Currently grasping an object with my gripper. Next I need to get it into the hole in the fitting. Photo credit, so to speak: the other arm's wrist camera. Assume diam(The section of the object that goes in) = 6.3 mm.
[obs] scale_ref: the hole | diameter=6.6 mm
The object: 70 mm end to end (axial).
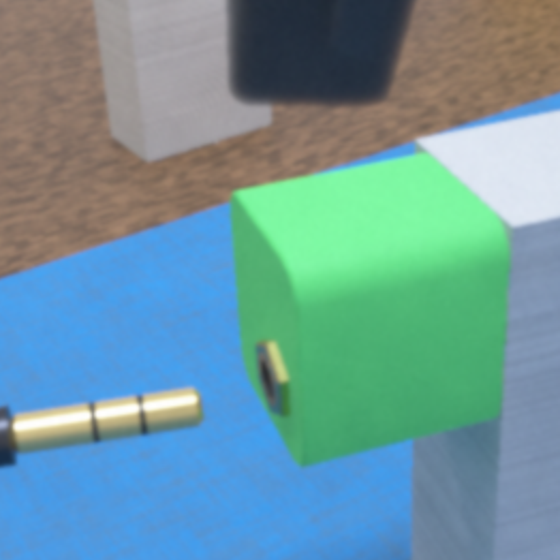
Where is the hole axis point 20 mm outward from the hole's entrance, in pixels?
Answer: x=146, y=408
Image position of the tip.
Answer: x=201, y=406
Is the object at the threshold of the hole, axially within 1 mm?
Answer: No
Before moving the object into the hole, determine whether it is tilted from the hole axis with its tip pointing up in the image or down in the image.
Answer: Down
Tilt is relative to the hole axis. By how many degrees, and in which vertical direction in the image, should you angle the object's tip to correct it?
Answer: 5° up
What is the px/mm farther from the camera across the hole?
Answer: 1.4
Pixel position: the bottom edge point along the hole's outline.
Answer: x=272, y=399
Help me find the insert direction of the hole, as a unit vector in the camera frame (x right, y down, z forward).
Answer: [0.95, -0.21, 0.21]
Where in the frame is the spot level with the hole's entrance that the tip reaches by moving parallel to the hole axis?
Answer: x=270, y=389
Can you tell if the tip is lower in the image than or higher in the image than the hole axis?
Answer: Lower
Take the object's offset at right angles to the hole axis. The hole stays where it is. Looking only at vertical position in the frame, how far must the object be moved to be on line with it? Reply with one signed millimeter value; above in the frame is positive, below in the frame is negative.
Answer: +2 mm
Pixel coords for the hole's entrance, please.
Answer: x=267, y=379
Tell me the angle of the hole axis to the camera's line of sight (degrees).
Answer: 77
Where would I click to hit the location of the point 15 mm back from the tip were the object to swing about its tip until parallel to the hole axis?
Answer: x=109, y=428
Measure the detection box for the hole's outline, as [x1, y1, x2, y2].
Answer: [260, 359, 273, 399]
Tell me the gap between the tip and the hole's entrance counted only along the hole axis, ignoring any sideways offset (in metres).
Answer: 0.011
